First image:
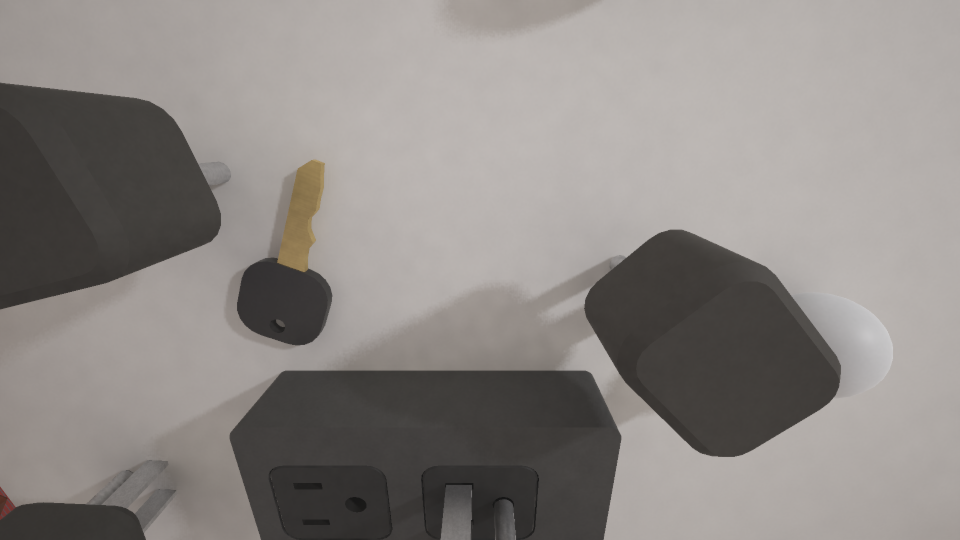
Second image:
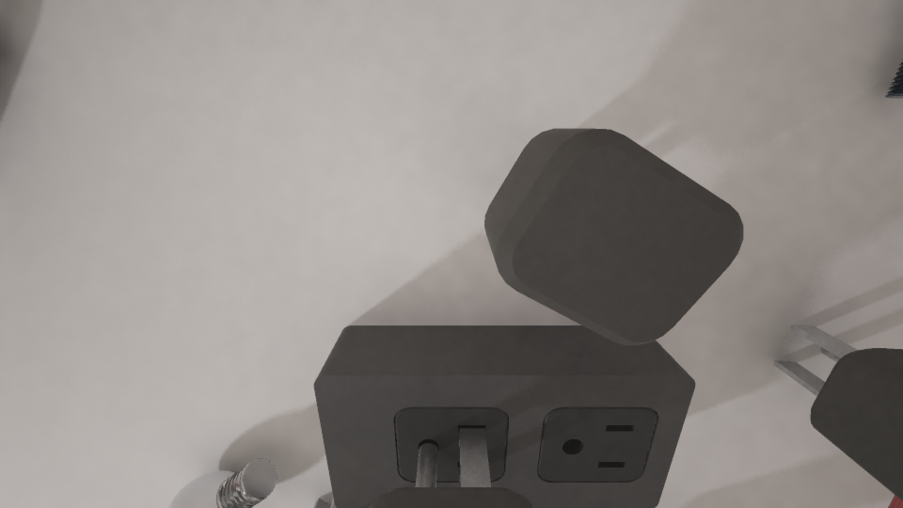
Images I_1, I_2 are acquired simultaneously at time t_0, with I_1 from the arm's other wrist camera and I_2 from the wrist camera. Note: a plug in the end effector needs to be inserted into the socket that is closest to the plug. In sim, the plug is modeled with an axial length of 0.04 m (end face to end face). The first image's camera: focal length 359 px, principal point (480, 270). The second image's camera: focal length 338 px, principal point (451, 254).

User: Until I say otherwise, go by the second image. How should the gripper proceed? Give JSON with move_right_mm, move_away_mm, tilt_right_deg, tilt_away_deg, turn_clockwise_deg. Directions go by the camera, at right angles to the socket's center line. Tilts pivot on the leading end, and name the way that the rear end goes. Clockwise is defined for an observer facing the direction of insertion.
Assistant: {"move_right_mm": 0.0, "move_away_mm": -0.3, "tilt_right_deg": 0, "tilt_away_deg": 0, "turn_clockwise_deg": 0}
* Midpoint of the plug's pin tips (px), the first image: (479, 504)
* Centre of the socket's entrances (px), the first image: (480, 504)
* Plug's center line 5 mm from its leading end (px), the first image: (479, 524)
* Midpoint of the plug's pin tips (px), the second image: (451, 448)
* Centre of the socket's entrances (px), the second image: (451, 446)
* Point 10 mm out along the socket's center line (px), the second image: (451, 485)
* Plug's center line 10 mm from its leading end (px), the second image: (451, 487)
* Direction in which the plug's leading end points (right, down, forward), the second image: [0.00, -0.35, 0.94]
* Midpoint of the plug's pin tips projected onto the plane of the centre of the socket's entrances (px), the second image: (451, 447)
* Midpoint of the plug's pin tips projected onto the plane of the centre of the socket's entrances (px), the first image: (479, 503)
